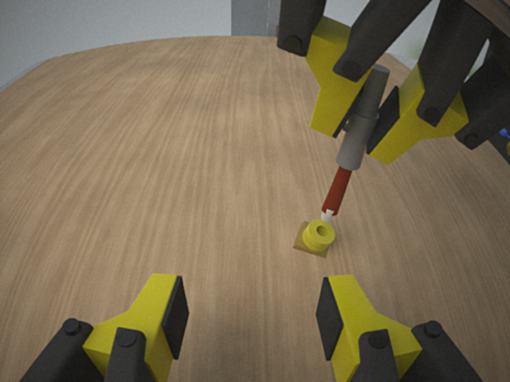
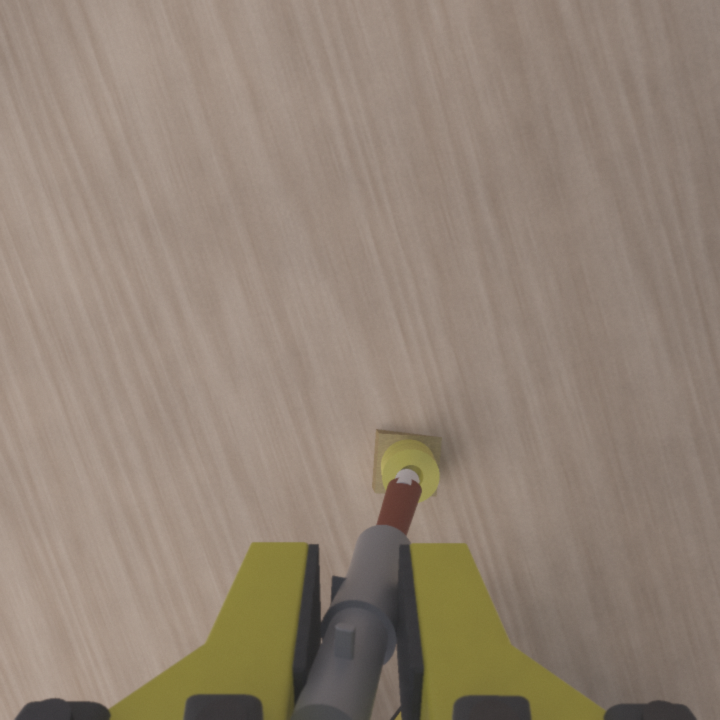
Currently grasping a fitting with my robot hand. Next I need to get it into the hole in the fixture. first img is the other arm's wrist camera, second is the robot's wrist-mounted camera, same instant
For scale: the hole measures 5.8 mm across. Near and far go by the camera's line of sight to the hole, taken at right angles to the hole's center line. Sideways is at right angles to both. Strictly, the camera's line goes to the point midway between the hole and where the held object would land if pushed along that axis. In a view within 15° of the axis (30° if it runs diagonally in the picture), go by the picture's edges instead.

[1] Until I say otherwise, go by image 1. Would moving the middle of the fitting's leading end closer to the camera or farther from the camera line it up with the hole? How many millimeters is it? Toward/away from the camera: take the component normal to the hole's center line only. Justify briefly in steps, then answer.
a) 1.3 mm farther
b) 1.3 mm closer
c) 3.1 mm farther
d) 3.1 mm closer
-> Image 1: tip at [326, 218], hole at [322, 231]
Image 2: tip at [407, 480], hole at [410, 476]
Let g be the gap along the axis, d the offset away from image 1's camera, and s the offset to the right in image 1
s ≈ -2.1 mm
In image 1 it looks 5.6 mm out along the axis: 0.67 g + 0.74 d + 0.01 s = 5.6
In image 2 it looks 0.5 mm out along the axis: 0.38 g - 0.75 d + 0.54 s = 0.5
Solving: g = 6.9 mm, d = 1.3 mm
Final answer: b

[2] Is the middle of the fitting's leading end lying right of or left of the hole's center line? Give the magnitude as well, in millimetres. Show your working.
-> Tip at [326, 218], hole at [322, 231]
Gap along the axis ≈ 6.9 mm
Pushed straight in, it lands at [319, 226]
Its miss has a component of 4.5 px left
Scale that way ≈ 2.17 px/mm
Offset = 4.5 / 2.17 = 2.1 mm
Final answer: 2.1 mm left

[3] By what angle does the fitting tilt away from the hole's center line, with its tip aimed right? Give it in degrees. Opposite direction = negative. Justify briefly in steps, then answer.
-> Tip at [326, 218]
50 mm back along its center line: [363, 118]
If it were straight, that would be at [390, 130]
The difference has a component of 29.4 px left
At about 3.11 px/mm, that's 29.4 / 3.11 = 9.5 mm
Its rear end leans asin(9.5 / 50) = 11° that way, so its tip points right
Final answer: 11
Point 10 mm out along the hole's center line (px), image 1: [332, 218]
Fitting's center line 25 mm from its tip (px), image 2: [390, 533]
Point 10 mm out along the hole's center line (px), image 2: [415, 494]
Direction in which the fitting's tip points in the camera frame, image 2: [0.19, -0.15, 0.97]
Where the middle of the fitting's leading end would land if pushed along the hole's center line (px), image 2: [404, 468]
